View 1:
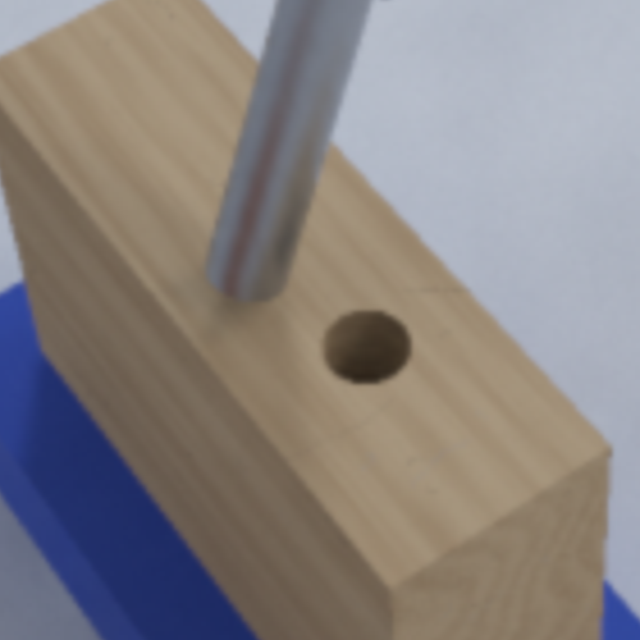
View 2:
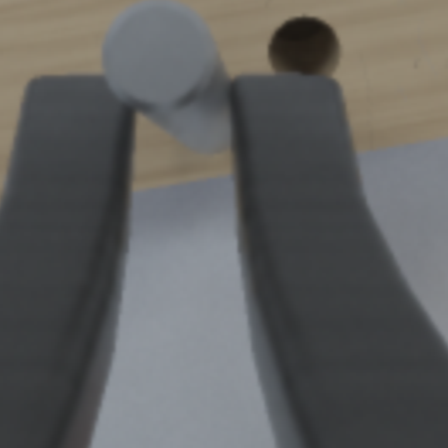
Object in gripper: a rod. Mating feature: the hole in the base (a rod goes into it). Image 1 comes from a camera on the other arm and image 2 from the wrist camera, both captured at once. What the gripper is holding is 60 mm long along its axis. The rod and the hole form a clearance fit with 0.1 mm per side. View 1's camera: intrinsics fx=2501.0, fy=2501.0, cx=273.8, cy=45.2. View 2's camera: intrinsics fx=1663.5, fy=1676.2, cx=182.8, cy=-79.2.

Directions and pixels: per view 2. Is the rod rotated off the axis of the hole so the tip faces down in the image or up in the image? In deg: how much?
down, 19 degrees
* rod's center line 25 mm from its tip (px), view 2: [193, 99]
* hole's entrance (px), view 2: [304, 51]
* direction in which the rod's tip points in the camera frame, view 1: [-0.21, 0.76, 0.61]
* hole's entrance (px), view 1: [366, 346]
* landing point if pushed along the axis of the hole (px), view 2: [209, 114]
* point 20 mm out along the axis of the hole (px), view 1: [354, 175]
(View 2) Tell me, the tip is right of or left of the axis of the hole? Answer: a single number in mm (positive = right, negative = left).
-9
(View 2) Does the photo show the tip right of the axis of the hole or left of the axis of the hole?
left
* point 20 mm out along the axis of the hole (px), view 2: [317, 109]
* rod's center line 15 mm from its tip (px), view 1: [288, 125]
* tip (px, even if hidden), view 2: [209, 119]
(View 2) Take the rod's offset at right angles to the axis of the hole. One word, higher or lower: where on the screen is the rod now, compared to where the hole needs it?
lower
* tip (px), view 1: [244, 276]
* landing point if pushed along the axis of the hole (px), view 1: [246, 289]
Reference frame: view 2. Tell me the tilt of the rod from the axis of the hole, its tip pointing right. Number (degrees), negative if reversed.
2
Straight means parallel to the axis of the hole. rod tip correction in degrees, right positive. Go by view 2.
-2
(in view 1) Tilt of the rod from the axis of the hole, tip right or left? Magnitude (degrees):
left, 17 degrees
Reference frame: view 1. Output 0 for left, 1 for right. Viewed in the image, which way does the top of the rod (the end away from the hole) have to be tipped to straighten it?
0
